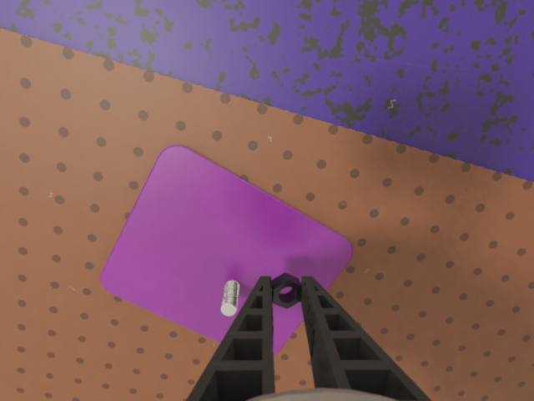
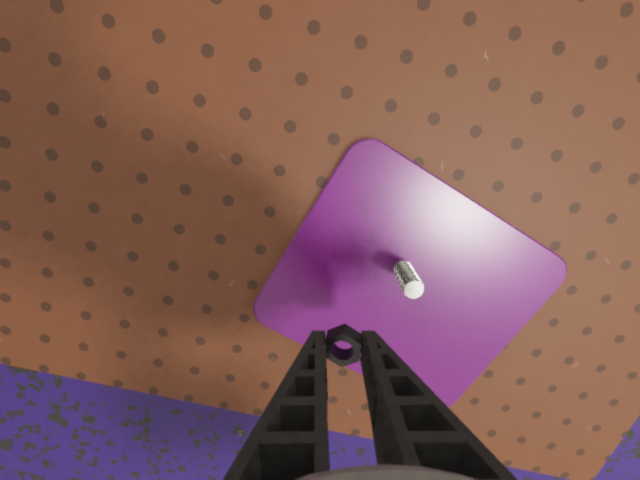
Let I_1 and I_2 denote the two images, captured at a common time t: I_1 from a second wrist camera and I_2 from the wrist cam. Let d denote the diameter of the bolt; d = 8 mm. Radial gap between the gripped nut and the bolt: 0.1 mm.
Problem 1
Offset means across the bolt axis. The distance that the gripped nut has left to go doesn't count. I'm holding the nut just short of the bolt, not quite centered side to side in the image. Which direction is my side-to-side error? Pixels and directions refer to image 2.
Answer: Leftward.
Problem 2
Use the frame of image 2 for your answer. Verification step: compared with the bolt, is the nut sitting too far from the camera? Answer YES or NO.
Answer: YES
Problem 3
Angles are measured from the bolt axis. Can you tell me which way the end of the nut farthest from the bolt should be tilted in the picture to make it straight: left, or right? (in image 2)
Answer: Right
